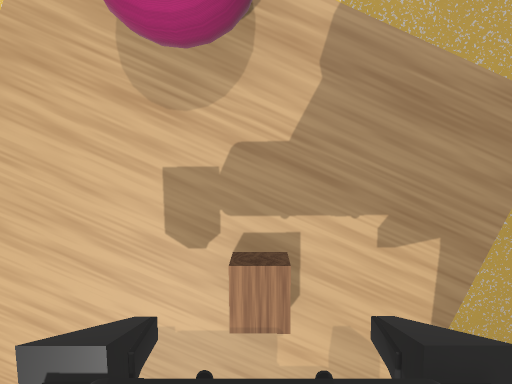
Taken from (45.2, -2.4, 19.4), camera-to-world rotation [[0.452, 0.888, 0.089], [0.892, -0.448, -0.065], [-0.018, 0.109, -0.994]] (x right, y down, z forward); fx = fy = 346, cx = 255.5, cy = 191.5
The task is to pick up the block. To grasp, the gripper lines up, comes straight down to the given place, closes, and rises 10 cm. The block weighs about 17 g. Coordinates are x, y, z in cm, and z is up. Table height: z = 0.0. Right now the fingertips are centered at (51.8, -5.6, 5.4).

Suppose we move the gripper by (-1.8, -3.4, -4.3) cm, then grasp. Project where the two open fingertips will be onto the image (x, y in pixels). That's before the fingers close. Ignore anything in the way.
(111, 287) and (274, 287)

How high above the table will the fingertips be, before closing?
1.1 cm

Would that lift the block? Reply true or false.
false

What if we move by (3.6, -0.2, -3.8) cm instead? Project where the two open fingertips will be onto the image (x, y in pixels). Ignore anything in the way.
(207, 351) and (373, 351)

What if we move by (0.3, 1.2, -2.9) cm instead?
(198, 293) and (377, 292)

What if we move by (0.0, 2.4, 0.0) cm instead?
(207, 303) and (422, 303)

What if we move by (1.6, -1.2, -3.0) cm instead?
(169, 335) and (343, 335)

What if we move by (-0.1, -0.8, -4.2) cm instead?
(168, 294) and (332, 294)

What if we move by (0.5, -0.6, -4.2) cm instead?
(175, 302) and (340, 302)

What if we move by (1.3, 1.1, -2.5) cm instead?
(204, 315) and (386, 314)
